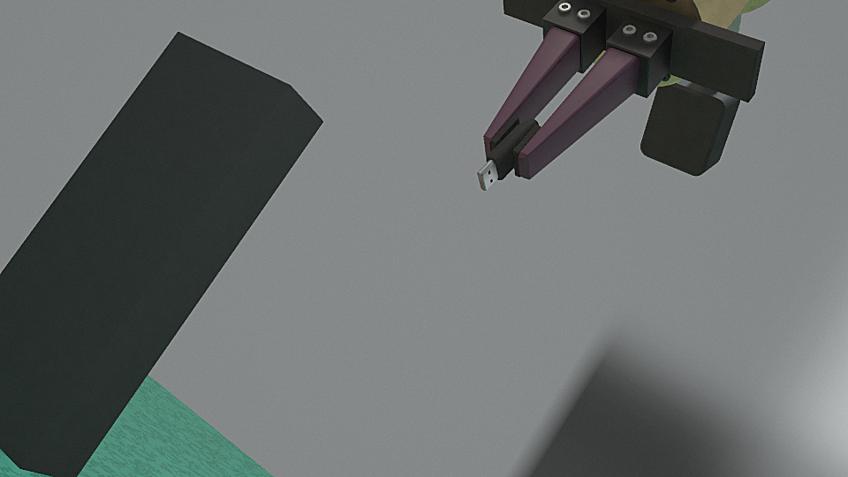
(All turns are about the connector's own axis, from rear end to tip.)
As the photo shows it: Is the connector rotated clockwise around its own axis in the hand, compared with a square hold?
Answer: no
